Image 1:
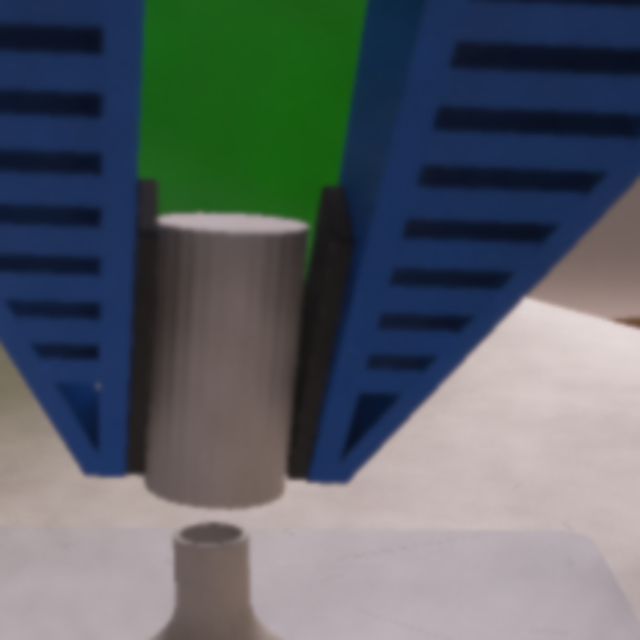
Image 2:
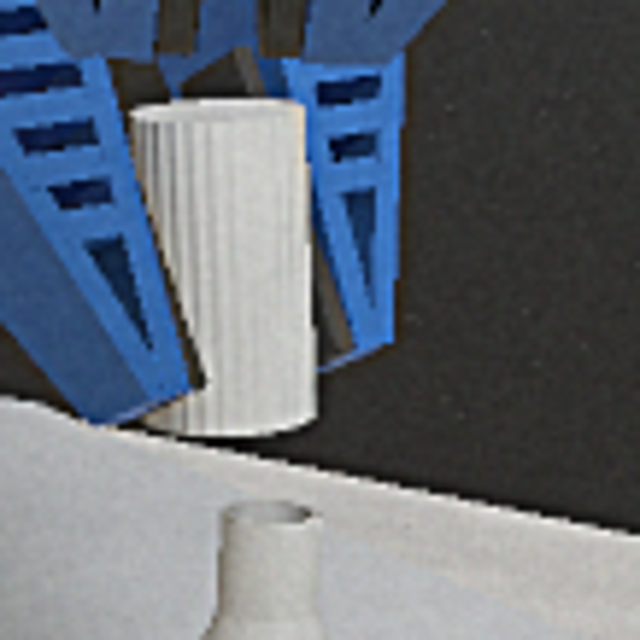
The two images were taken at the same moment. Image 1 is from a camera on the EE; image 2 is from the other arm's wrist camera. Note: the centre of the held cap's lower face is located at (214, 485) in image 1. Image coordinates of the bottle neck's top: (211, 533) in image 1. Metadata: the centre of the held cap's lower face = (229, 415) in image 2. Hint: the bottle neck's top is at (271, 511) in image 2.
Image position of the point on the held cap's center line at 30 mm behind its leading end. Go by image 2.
(216, 119)

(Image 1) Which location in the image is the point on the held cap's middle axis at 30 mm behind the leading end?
(230, 230)

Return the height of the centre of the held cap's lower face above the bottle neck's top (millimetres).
8.6 mm

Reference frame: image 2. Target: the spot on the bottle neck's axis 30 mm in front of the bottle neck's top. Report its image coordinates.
(283, 211)

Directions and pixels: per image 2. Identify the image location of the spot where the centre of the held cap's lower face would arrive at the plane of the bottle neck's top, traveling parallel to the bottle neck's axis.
(226, 498)

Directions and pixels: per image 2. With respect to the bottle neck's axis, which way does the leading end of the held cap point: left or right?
Right

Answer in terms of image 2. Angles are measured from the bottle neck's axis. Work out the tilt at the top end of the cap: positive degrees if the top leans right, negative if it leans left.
-4°

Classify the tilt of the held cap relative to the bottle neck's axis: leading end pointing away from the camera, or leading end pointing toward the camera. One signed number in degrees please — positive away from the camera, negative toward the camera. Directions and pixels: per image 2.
3

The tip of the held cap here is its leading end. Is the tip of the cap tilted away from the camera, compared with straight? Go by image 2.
Yes

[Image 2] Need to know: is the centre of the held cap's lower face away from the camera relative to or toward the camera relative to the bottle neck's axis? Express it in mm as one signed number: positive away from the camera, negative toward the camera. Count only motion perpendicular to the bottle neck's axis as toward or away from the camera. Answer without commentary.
4.8

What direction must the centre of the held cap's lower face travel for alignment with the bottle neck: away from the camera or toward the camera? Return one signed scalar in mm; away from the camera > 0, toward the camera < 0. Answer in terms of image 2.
-4.8

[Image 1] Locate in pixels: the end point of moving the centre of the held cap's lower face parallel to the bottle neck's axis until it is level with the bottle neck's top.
(215, 551)

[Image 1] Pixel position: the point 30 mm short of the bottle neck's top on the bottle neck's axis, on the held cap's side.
(204, 298)

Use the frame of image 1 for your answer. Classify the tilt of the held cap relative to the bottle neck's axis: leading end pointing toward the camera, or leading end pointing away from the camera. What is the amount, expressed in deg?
Away, 1°

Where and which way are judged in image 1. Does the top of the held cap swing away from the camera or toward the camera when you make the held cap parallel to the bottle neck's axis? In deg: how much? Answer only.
Away, 1°

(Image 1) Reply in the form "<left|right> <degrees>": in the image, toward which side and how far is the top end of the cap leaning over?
right 5
